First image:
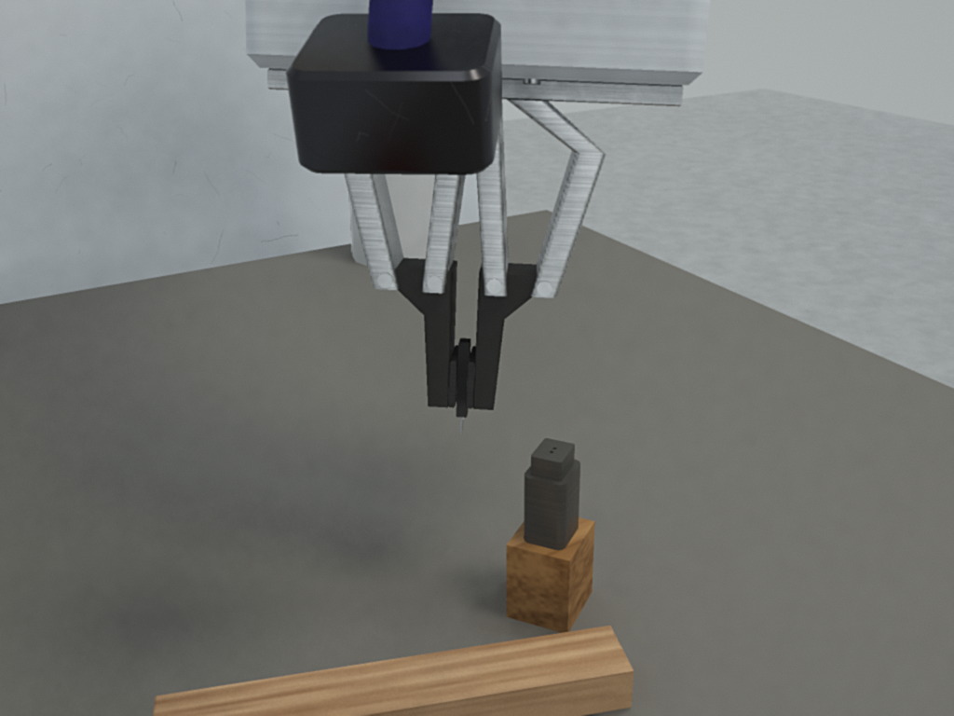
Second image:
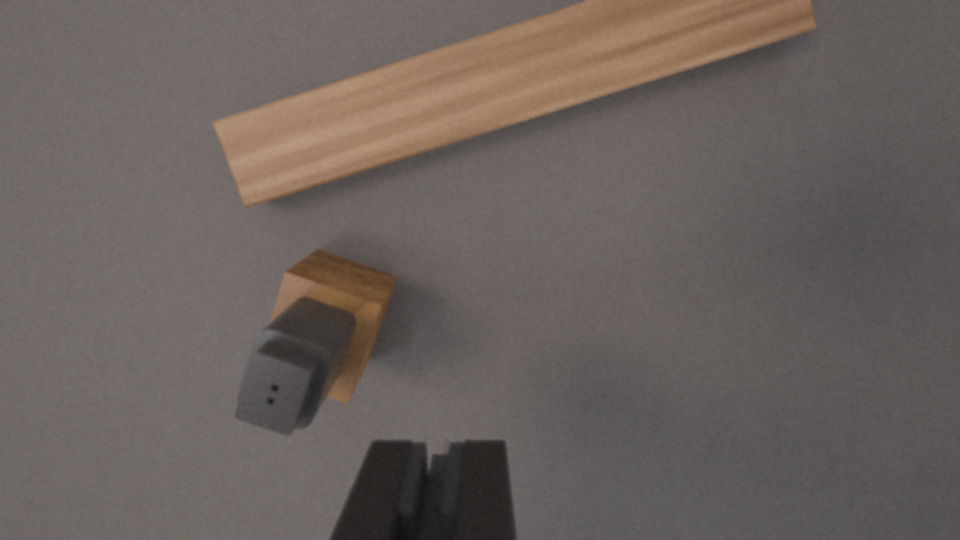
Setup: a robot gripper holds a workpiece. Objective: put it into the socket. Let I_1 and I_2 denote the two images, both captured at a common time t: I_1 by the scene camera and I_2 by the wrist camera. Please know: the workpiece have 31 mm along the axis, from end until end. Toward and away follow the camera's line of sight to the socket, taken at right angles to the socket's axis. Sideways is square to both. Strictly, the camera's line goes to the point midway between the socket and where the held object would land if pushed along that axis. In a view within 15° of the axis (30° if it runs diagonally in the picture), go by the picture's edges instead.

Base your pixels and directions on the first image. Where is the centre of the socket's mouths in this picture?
(553, 450)
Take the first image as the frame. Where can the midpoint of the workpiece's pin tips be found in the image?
(461, 431)
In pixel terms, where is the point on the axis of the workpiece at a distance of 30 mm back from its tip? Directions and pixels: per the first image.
(464, 342)
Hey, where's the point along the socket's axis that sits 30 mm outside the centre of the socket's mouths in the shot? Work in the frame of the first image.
(554, 363)
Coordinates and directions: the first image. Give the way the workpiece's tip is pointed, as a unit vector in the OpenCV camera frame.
[-0.04, 0.96, 0.27]
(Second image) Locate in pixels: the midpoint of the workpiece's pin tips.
(447, 446)
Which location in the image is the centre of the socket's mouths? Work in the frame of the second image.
(272, 395)
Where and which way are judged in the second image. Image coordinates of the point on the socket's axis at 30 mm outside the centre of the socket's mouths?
(197, 488)
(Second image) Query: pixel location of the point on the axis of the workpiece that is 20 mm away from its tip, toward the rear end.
(435, 530)
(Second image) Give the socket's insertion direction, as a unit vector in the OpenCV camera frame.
[0.00, -0.20, 0.98]
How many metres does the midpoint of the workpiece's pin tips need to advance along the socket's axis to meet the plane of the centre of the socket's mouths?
0.0004 m
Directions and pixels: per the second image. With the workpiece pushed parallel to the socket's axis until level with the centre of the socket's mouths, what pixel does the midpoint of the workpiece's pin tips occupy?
(447, 445)
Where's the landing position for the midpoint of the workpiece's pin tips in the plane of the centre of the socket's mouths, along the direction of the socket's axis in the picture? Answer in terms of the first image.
(461, 432)
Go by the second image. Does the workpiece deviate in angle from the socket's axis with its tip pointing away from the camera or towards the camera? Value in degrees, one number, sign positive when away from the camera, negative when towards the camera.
-9.2
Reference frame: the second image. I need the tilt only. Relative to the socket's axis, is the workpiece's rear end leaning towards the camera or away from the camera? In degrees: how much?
Away, 9.2°
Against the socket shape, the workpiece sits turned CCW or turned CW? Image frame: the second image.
CCW
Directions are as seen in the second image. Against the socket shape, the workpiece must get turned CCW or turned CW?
CW
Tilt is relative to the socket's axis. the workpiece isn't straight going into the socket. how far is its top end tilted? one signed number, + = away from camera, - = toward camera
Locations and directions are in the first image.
+8.9°
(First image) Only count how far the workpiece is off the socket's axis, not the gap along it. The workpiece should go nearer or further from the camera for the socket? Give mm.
Nearer, 11.3 mm.
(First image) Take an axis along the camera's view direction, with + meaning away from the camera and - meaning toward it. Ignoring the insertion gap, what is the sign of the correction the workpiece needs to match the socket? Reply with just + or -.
-
